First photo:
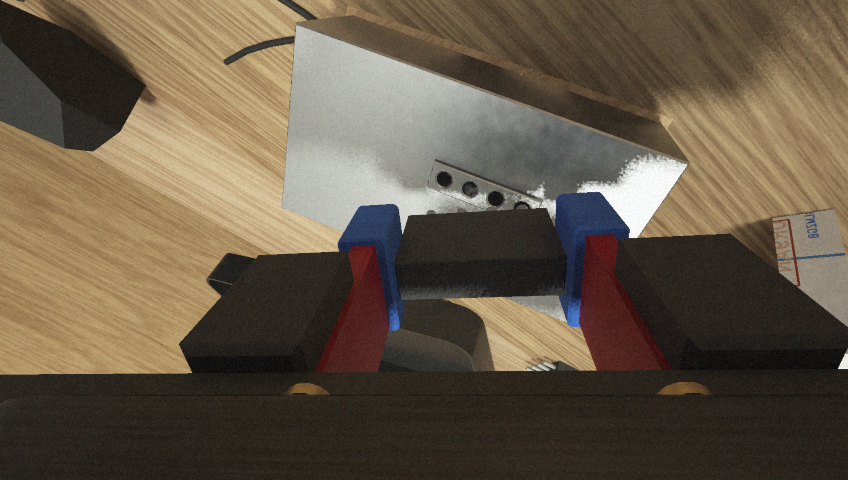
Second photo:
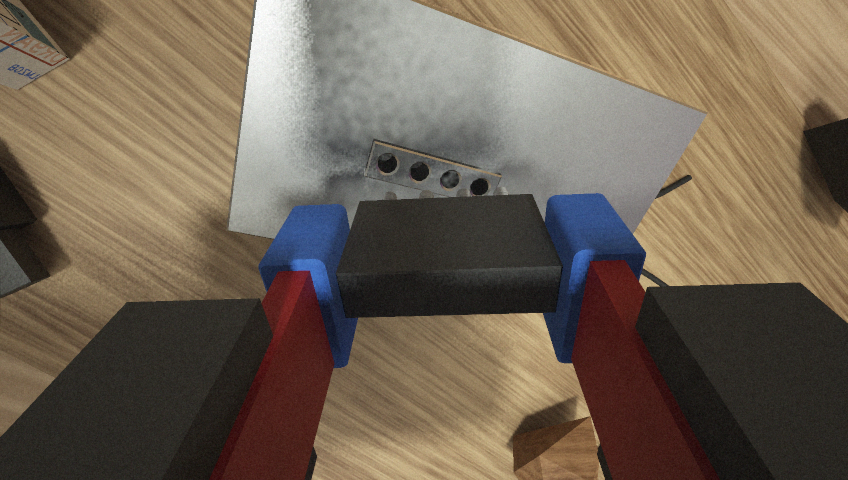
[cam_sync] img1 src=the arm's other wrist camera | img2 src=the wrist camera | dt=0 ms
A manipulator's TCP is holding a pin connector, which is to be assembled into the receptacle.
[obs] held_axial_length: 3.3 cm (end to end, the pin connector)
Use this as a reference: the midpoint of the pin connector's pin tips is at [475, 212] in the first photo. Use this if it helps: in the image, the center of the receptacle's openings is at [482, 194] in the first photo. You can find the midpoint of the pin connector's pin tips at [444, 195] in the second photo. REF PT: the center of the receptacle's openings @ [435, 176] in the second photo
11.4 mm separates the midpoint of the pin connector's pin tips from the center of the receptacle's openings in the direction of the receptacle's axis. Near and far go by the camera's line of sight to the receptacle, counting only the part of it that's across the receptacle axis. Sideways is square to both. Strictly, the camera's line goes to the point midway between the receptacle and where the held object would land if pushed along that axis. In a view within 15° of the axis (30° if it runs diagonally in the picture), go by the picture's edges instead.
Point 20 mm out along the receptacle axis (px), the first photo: [469, 227]
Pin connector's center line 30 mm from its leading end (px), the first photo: [478, 272]
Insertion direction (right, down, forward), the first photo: [0.28, -0.50, 0.82]
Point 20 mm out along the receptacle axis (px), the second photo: [454, 213]
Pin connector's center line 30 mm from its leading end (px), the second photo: [448, 283]
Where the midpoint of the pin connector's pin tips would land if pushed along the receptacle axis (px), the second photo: [434, 176]
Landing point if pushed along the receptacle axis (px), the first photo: [482, 195]
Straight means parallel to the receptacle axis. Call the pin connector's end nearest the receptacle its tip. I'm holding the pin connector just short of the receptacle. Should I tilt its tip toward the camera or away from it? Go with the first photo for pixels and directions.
Toward the camera.
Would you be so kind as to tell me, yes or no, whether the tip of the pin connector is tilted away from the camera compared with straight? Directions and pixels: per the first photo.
Yes
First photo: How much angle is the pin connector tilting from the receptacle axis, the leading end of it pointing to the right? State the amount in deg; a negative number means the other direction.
-9.5
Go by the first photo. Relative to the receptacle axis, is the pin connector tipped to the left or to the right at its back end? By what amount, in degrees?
Right, 9.5 degrees
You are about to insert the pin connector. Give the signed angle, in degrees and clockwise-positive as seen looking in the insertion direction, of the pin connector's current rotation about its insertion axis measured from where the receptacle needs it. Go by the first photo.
-22.0°
